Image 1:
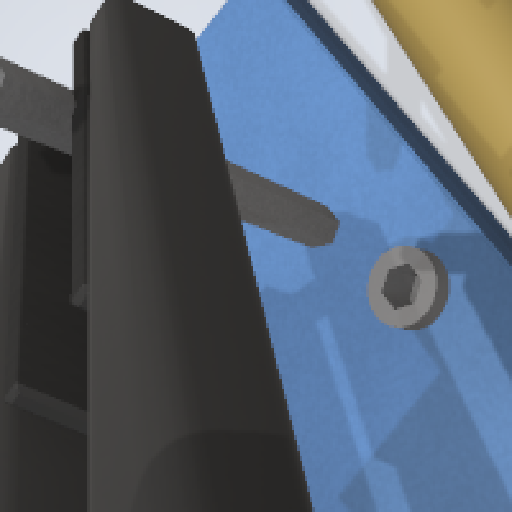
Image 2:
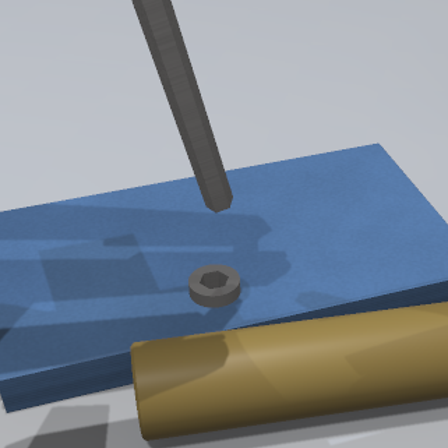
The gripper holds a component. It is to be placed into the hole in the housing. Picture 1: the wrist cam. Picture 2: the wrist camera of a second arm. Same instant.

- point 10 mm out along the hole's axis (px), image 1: [351, 273]
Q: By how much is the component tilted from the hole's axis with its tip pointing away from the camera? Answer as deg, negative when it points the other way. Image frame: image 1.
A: 17
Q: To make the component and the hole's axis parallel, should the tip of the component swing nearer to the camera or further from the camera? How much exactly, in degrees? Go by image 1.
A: nearer, 17°
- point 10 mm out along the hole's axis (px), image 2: [210, 235]
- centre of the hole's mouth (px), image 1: [401, 286]
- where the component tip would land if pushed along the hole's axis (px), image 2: [226, 291]
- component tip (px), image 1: [320, 227]
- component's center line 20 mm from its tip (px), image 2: [188, 110]
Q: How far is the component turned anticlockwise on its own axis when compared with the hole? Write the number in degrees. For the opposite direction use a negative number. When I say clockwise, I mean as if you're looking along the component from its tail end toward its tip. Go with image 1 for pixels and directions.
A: -2
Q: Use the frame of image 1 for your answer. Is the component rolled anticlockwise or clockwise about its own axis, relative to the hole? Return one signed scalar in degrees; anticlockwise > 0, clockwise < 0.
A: -2
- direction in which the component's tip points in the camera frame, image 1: [0.42, 0.19, 0.89]
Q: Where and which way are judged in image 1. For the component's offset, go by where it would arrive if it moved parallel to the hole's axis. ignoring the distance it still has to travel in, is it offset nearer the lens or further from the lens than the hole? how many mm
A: nearer the lens, 1.0 mm
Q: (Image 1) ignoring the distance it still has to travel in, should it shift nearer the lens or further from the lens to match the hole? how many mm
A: further from the lens, 1.0 mm
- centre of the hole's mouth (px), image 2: [214, 279]
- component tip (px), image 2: [220, 203]
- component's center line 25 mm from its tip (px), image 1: [232, 190]
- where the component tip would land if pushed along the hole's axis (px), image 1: [416, 255]
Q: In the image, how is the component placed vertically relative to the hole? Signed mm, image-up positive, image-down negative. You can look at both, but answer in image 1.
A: +3.9 mm
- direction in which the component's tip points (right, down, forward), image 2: [0.18, 0.55, 0.82]
